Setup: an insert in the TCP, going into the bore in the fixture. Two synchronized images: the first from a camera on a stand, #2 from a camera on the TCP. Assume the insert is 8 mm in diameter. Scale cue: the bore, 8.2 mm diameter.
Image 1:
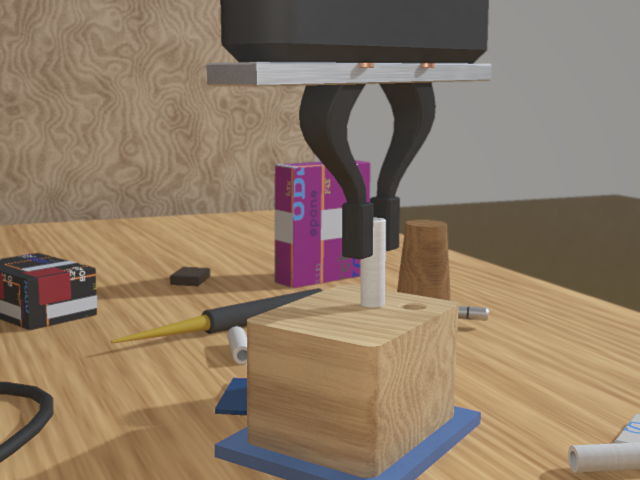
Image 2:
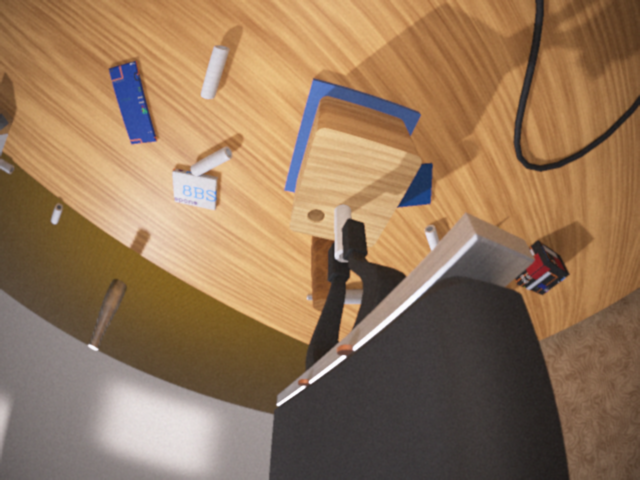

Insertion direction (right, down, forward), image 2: [0.04, -0.73, 0.68]
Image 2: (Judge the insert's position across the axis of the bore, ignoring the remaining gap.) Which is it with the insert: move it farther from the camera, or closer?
Move it farther from the camera, 4.3 mm.
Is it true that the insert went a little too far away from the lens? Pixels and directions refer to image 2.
No
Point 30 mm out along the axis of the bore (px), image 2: (313, 265)
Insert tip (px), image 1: (372, 304)
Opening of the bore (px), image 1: (412, 306)
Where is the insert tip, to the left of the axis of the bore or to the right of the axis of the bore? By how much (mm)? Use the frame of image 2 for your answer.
Right, 12.5 mm
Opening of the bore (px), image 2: (316, 216)
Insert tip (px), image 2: (342, 211)
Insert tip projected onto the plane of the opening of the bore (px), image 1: (372, 305)
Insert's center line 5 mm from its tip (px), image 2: (343, 218)
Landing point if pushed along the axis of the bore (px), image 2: (342, 210)
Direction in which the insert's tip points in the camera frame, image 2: [0.02, -0.72, 0.69]
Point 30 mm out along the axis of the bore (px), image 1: (416, 215)
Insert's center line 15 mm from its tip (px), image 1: (372, 259)
